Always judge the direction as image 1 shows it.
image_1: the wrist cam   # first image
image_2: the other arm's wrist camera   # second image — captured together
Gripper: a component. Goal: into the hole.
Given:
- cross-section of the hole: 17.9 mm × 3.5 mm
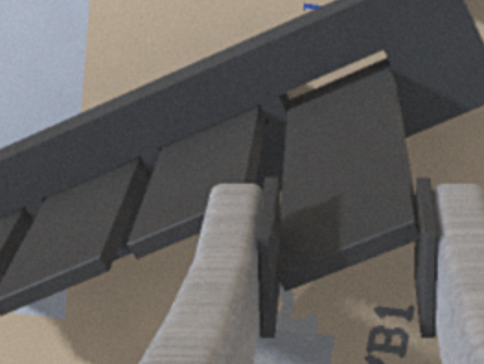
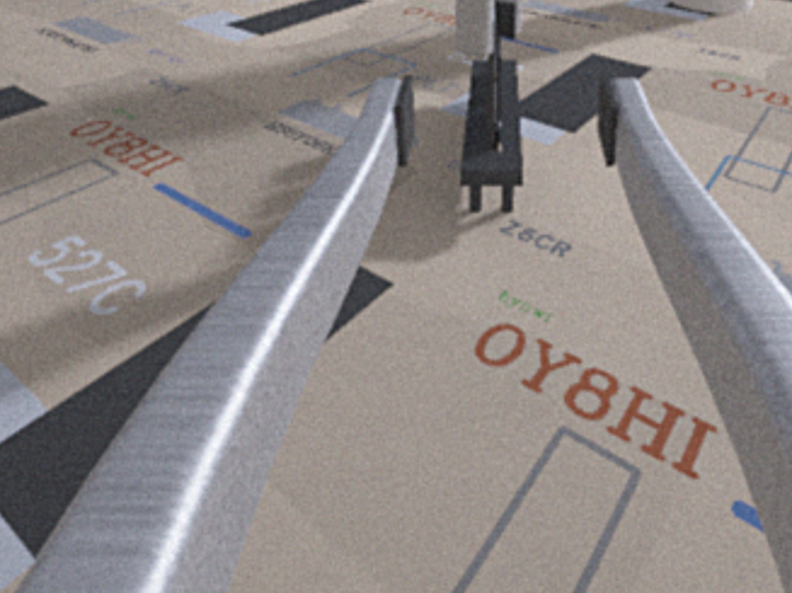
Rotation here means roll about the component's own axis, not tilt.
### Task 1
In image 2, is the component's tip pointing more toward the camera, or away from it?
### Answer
Away

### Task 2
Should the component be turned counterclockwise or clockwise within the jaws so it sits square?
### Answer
Clockwise

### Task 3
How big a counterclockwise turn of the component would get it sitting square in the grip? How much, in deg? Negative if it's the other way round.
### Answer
-23

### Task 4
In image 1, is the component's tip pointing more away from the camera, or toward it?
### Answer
Away
